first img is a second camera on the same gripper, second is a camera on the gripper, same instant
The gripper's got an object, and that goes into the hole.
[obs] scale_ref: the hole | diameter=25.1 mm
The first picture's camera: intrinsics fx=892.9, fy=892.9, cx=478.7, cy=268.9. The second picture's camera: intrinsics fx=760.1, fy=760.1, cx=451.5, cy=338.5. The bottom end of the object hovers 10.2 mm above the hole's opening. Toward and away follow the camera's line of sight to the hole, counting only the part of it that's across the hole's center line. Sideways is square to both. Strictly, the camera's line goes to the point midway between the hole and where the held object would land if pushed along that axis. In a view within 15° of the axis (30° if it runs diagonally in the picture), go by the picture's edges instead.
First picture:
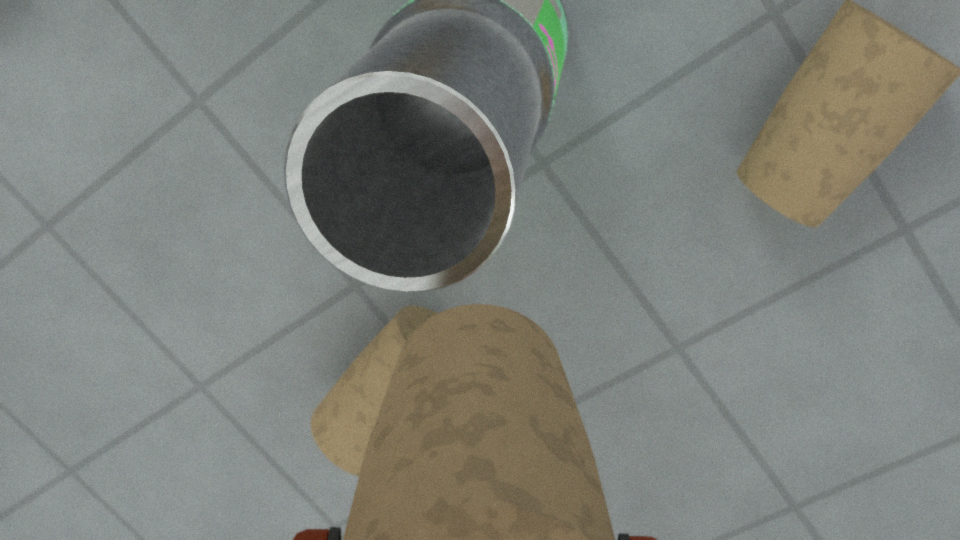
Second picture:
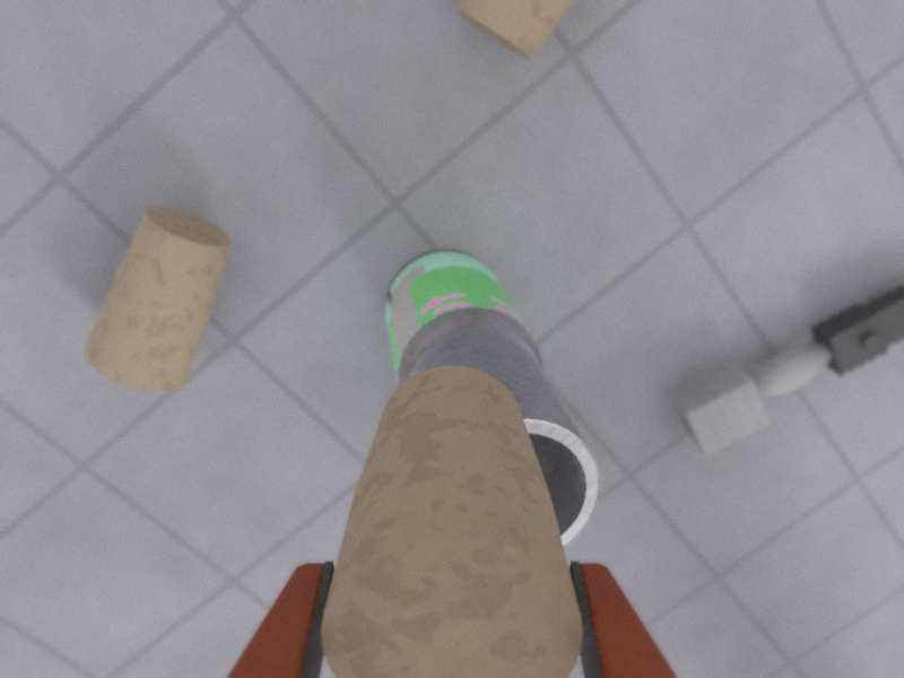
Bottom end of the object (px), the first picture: [479, 377]
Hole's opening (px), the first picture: [397, 189]
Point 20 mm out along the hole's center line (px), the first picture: [355, 257]
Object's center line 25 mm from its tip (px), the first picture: [479, 511]
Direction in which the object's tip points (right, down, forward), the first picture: [0.00, -0.42, 0.91]
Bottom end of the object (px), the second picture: [452, 428]
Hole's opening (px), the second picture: [515, 496]
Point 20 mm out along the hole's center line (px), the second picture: [545, 575]
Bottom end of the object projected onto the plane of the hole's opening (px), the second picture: [442, 396]
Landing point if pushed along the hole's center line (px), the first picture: [489, 336]
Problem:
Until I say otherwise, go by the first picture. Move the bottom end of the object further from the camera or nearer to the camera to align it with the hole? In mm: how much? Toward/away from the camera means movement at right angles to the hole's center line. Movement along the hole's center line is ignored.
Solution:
Nearer, 15.1 mm
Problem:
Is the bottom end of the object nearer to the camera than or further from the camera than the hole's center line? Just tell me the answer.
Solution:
Further
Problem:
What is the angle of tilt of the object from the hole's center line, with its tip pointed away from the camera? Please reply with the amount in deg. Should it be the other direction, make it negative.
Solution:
4.4
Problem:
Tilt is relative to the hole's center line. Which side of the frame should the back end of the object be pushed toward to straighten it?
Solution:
Left
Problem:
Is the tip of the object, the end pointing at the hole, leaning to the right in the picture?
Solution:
No
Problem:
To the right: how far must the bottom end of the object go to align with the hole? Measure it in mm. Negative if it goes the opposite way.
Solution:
-18.3
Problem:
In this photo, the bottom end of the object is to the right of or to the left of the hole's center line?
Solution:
Right
